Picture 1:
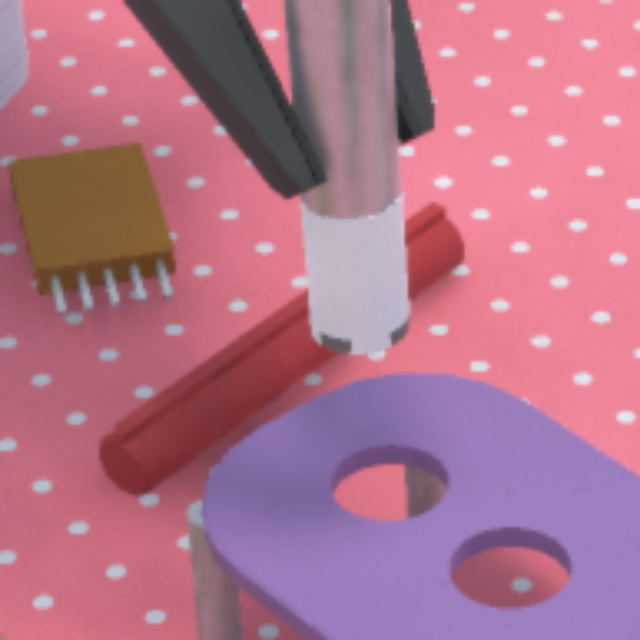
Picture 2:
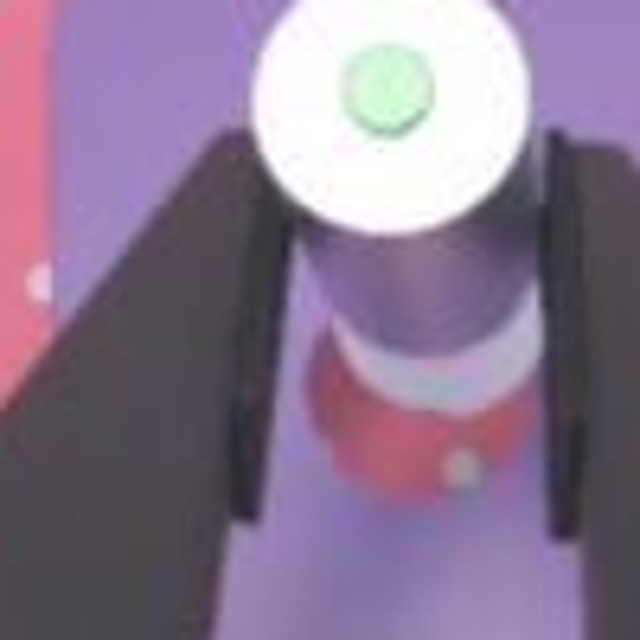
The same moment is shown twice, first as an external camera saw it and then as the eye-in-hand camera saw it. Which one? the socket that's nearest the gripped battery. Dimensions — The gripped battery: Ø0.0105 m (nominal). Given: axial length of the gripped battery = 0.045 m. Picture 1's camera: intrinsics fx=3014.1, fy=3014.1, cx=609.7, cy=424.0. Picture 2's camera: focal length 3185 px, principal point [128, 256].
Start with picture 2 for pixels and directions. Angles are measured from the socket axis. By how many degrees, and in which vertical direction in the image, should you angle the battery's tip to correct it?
3° down
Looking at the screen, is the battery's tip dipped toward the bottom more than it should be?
No
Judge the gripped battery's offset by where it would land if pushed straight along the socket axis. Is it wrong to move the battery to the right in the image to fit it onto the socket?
Yes
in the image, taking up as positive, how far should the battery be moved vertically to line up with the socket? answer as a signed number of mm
+1.1 mm
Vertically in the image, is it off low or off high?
Low
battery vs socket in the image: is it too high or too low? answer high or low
low
